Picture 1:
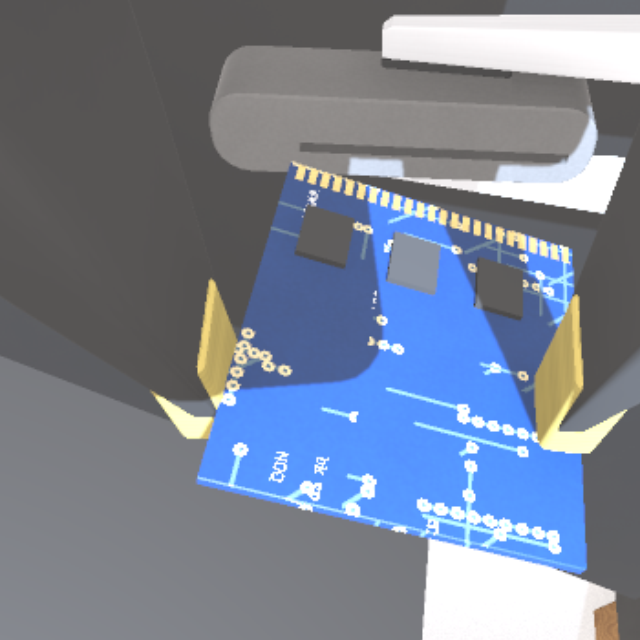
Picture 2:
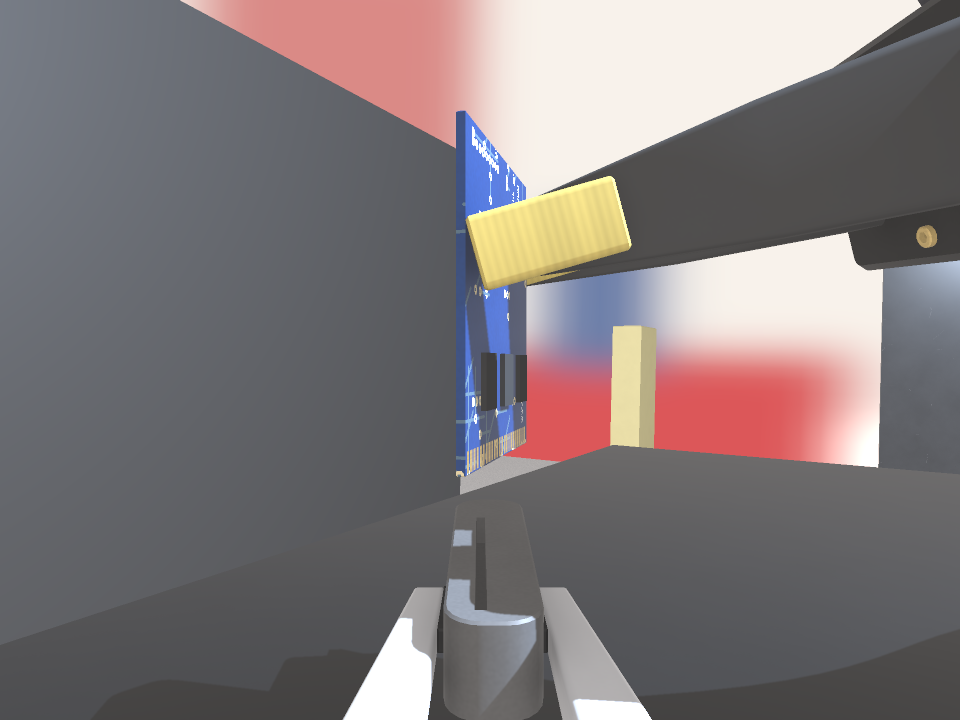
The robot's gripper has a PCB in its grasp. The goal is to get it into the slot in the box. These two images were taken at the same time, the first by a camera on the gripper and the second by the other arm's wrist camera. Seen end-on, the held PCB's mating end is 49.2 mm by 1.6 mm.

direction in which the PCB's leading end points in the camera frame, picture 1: [0.10, -0.79, 0.61]
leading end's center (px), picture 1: (434, 209)
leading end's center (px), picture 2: (497, 457)
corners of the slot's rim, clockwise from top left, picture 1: (299, 142), (568, 154), (566, 163), (300, 151)
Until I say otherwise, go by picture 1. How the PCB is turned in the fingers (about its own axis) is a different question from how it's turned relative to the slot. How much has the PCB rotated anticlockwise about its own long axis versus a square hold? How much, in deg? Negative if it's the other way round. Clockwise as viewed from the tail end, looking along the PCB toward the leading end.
-15
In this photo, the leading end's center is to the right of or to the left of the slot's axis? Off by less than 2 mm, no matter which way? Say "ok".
ok
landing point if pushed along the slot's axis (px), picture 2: (497, 555)
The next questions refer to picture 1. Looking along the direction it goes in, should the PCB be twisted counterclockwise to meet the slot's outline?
Yes.
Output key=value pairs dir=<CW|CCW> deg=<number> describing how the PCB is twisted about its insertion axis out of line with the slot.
dir=CW deg=15
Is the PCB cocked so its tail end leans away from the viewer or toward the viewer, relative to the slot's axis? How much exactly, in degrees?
0°
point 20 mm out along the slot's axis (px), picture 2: (480, 455)
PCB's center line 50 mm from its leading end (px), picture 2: (497, 202)
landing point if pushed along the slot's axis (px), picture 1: (434, 138)
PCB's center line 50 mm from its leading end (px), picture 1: (406, 464)
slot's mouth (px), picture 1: (433, 153)
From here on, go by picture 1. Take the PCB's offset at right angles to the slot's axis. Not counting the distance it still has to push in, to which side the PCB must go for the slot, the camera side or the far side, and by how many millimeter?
To the far side, 3 mm.
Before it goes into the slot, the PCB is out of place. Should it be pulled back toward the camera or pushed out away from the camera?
Pushed out
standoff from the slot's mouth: 20 mm
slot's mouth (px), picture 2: (480, 555)
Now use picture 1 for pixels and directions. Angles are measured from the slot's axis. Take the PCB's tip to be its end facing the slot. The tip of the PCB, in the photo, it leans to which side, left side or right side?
right
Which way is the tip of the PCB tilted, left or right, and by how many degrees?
Right, 4 degrees
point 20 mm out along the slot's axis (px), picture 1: (433, 225)
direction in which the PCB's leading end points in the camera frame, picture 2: [0.00, 1.00, -0.01]
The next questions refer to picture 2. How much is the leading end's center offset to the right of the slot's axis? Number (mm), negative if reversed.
3
